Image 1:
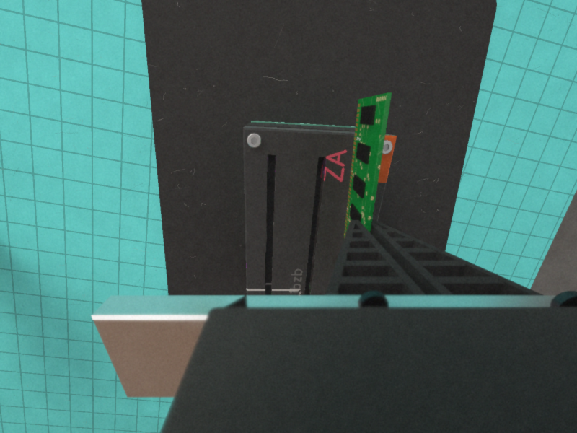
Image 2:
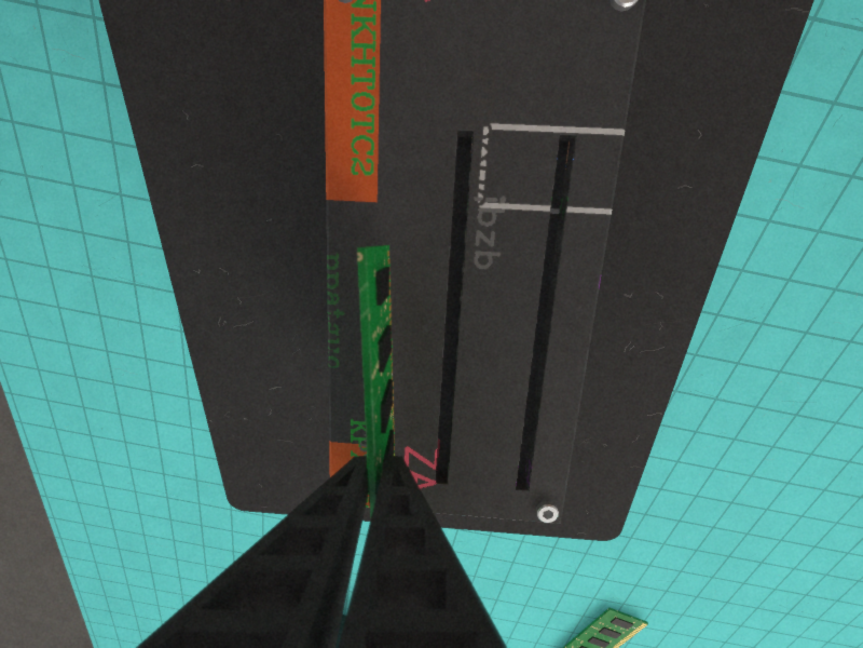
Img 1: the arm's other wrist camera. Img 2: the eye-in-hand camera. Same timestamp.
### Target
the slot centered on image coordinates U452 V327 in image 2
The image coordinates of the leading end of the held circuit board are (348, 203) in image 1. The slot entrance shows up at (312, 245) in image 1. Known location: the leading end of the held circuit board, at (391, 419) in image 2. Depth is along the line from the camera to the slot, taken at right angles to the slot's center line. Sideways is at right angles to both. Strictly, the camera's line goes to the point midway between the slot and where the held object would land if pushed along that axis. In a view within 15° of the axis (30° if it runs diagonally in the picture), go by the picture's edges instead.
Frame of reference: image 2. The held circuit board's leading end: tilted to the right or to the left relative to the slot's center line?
left
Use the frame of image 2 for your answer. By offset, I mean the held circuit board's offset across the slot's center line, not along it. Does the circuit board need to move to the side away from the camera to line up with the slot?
No
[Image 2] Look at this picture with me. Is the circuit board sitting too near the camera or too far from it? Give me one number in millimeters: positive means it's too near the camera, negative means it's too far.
-29.8 mm
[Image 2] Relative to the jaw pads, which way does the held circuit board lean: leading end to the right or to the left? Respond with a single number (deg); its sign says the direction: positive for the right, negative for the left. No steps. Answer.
0
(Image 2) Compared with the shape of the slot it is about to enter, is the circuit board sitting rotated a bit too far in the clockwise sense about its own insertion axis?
No
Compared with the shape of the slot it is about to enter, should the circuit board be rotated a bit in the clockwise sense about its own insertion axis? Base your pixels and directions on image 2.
Yes
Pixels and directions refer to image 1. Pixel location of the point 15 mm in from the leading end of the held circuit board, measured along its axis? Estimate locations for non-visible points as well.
(356, 215)
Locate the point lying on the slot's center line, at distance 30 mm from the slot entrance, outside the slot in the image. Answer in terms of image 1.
(322, 278)
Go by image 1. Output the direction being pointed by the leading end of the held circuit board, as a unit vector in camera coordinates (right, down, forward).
[0.00, -0.40, 0.92]
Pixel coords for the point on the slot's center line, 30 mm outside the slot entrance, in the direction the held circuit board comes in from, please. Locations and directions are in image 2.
(452, 362)
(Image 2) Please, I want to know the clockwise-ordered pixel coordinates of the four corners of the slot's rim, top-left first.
(457, 132), (473, 132), (447, 482), (435, 481)
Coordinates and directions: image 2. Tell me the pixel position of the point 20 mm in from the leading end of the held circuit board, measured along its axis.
(381, 461)
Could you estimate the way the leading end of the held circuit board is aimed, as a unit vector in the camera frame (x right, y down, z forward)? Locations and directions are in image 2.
[0.00, -0.23, 0.97]
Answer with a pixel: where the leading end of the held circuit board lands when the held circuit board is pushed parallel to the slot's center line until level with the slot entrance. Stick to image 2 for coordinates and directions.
(393, 413)
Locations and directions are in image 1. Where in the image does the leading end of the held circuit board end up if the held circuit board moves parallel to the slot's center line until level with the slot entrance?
(346, 201)
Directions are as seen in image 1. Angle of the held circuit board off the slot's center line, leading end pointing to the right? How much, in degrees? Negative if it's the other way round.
3
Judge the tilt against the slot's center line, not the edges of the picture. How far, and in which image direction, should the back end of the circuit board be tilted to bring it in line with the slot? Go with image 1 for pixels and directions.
3° to the right
